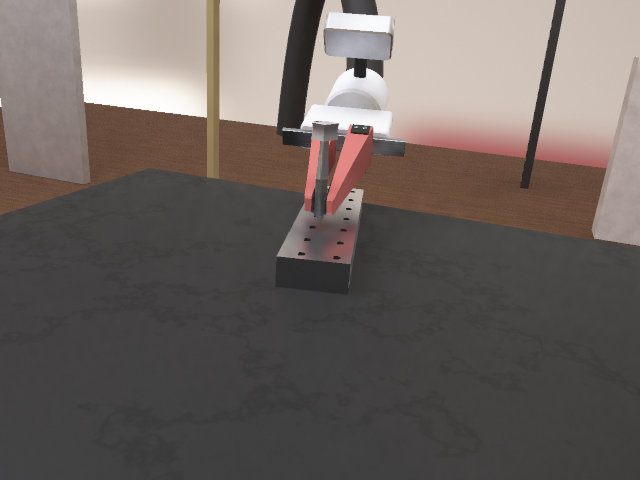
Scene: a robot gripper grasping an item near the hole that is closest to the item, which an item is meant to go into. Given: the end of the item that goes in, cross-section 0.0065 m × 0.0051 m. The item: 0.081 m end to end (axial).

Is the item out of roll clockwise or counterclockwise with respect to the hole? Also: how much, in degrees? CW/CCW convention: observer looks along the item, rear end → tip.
Hard to tell from this view: somewhere between 80° clockwise and 21° clockwise. I'd look again from closer, or from another side.
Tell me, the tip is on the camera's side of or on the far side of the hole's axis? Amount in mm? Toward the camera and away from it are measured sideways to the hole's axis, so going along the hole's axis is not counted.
Hard to tell from this view: probably between 0 mm and 11 mm to the far side. I'd look again from closer, or from another side.
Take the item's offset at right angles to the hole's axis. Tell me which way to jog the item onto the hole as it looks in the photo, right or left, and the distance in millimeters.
Left, 6 millimeters
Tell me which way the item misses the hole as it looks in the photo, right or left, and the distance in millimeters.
Right, 6 millimeters
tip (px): [319, 220]
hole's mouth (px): [311, 227]
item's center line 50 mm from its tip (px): [323, 161]
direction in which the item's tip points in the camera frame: [-0.07, 0.94, 0.35]
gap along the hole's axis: 5 mm
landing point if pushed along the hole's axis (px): [318, 226]
